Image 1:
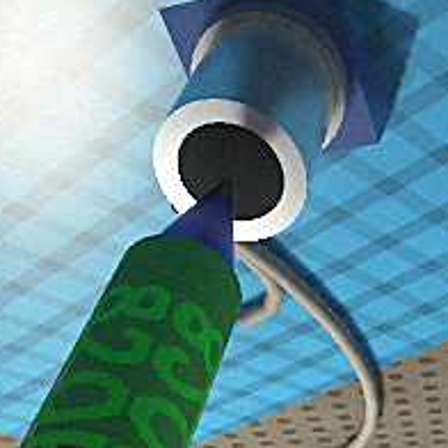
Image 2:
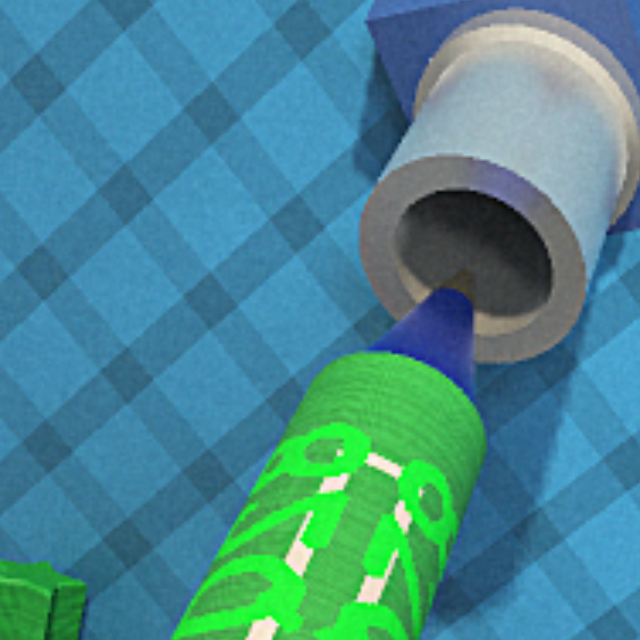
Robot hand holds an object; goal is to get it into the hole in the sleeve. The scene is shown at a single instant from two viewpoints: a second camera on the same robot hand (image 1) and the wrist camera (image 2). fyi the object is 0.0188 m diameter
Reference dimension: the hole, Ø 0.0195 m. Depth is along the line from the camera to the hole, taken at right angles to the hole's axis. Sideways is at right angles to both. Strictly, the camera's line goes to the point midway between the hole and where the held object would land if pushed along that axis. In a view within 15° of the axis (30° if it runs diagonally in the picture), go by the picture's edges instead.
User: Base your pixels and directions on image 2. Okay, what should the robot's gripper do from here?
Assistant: It's lined up and straight, so guide it straight in.
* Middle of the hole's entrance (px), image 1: (231, 173)
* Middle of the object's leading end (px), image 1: (228, 182)
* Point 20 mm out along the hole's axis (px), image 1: (205, 231)
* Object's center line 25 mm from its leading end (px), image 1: (194, 257)
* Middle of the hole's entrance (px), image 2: (473, 264)
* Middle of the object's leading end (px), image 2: (466, 275)
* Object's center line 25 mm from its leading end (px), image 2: (416, 386)
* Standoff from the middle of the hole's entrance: 3.0 mm
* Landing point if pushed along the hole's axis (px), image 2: (472, 263)
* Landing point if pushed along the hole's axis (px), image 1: (232, 174)
